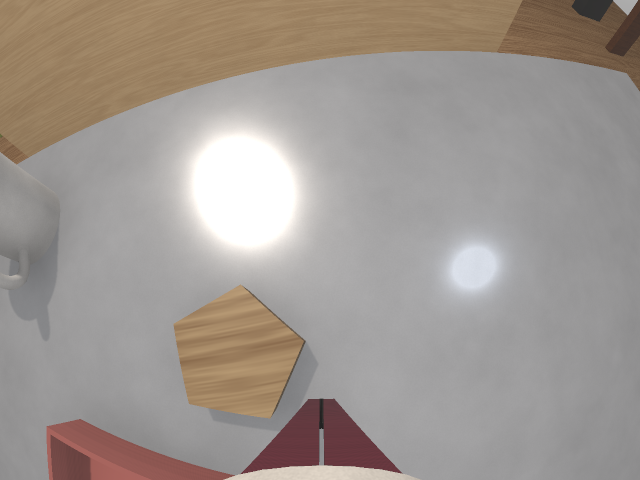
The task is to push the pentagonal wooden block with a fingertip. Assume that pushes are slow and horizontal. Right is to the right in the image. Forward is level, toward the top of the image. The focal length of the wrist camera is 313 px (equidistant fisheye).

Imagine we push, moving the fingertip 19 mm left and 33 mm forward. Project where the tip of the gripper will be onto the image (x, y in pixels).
[286, 340]

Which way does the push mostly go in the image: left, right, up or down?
up

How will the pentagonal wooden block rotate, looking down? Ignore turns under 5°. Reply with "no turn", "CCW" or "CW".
CCW

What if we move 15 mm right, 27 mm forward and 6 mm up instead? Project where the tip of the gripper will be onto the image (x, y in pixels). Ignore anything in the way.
[350, 352]

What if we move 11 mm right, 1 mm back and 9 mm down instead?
[341, 399]
